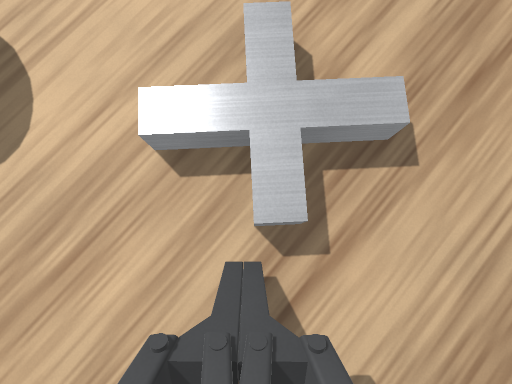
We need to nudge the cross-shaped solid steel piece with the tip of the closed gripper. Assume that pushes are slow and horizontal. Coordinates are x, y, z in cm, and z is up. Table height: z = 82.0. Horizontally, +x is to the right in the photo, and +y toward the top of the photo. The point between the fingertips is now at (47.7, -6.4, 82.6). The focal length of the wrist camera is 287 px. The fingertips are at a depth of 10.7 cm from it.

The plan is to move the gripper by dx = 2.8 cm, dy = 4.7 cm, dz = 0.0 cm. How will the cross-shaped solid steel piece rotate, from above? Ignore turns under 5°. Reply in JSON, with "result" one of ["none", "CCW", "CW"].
{"result": "CCW"}

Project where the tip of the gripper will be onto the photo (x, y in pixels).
(314, 152)

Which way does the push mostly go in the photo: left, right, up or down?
up

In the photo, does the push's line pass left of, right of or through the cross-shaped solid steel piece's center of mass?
Right of it
